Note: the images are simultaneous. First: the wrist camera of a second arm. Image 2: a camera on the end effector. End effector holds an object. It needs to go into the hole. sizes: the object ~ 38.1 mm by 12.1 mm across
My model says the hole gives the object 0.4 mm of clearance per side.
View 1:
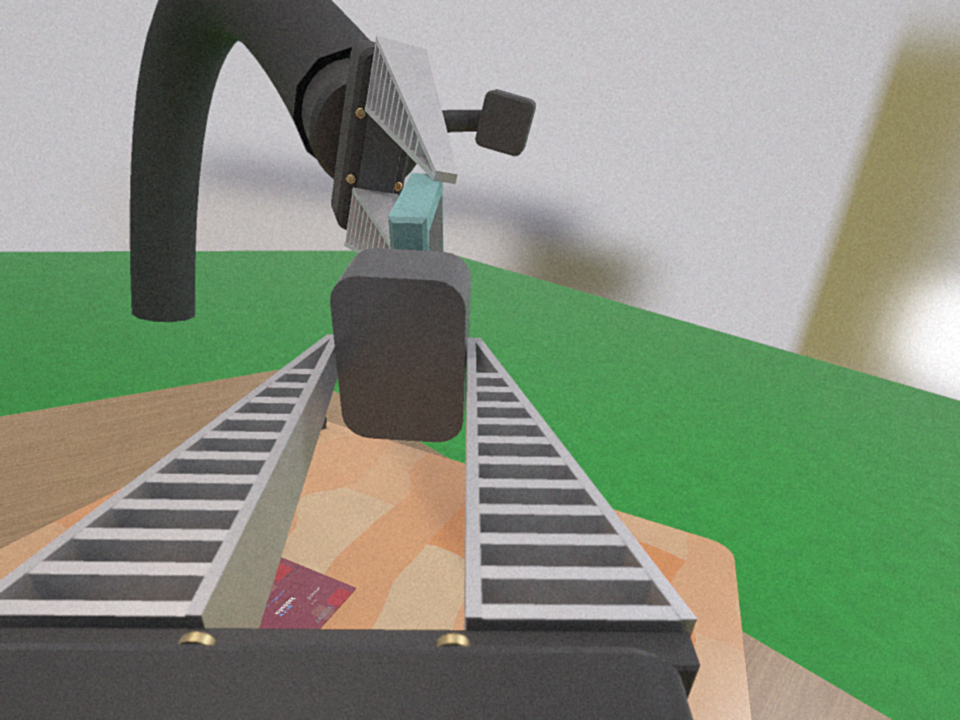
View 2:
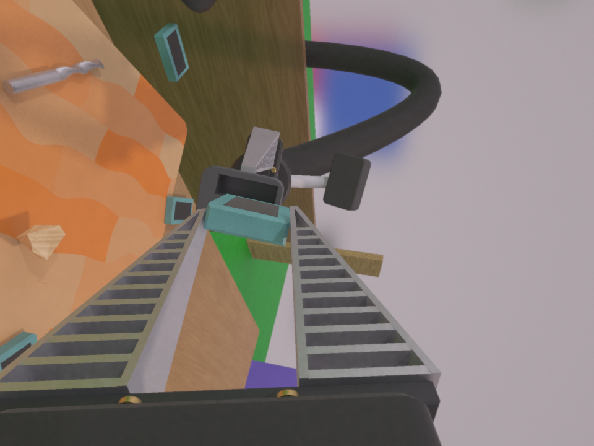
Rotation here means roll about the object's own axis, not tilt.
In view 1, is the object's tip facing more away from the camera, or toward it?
toward

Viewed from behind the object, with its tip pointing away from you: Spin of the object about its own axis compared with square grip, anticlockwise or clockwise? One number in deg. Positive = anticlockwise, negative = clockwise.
-14
